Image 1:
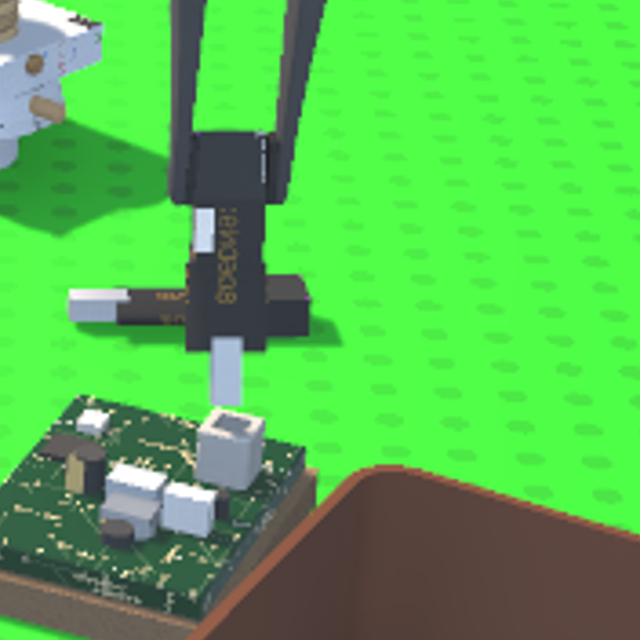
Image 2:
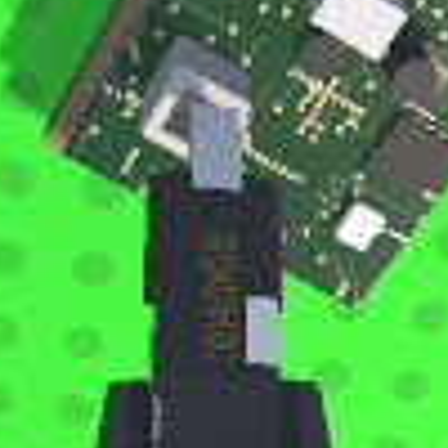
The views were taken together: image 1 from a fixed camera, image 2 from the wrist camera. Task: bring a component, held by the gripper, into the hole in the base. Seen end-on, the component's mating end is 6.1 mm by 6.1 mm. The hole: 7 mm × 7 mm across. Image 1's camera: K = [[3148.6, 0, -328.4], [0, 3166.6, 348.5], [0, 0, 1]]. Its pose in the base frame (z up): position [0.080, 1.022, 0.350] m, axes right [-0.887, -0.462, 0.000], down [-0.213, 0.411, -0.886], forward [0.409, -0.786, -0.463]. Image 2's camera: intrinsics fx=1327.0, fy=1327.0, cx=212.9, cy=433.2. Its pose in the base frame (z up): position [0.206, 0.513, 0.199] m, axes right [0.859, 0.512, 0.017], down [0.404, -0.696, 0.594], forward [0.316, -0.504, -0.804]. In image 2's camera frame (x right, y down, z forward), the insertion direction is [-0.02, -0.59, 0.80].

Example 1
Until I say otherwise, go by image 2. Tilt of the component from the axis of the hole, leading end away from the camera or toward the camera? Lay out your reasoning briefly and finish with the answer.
If it were straight, the component would be seen about 23° from end-on
It's seen about 46° from end-on
Its tail end leans 46 - 23 = 23° away from the camera, so its leading end points toward the camera
Answer: toward
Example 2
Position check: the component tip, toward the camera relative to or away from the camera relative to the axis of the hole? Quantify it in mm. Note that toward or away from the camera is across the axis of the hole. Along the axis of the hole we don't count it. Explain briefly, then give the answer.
Image 2: leading end at (214, 121), hole at (195, 120)
Image 1: leading end at (225, 404), hole at (232, 423)
Let g be the gap along the axis, d the offset away from image 2's camera, and s the offset to the right in image 2
s ≈ 2.6 mm
In image 2 it looks 0.2 mm out along the axis: 0.39 g + 0.92 d - 0.02 s = 0.2
In image 1 it looks 3.9 mm out along the axis: 0.88 g + 0.46 d - 0.13 s = 3.9
Solving: g = 6.0 mm, d = -2.3 mm
Answer: 2.3 mm toward
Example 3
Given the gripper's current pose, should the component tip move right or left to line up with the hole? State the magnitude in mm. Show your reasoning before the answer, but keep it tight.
Leading end at (214, 121), hole at (195, 120)
Gap along the axis ≈ 6.1 mm
Pushed straight in, it lands at (213, 103)
Its miss has a component of 19.1 px right
Scale that way ≈ 7.34 px/mm
Offset = 19.1 / 7.34 = 2.6 mm
Answer: 2.6 mm left
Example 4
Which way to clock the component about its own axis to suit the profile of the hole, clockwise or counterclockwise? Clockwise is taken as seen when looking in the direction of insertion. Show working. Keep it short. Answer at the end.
Across its leading end, its midline runs from (191, 119) to (237, 123)
Matched to the hole, that would run from (194, 112) to (234, 130)
So it's rolled about 24° counterclockwise
Answer: clockwise
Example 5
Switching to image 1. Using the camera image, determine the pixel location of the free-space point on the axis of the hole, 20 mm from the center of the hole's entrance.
(240, 339)
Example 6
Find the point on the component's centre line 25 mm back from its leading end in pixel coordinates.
(226, 284)
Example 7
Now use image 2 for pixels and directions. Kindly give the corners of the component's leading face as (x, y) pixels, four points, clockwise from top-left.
(193, 102), (240, 106), (234, 139), (189, 135)
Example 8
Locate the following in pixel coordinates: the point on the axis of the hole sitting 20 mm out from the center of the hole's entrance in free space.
(195, 185)
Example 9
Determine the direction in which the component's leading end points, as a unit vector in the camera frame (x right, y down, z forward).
[0.01, -0.86, 0.50]
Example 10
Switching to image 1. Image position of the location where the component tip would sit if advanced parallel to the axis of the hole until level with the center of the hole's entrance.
(222, 429)
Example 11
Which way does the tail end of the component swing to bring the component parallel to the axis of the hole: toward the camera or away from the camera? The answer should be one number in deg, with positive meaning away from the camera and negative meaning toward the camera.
-23
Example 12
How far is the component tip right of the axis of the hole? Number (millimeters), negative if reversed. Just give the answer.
-1.9
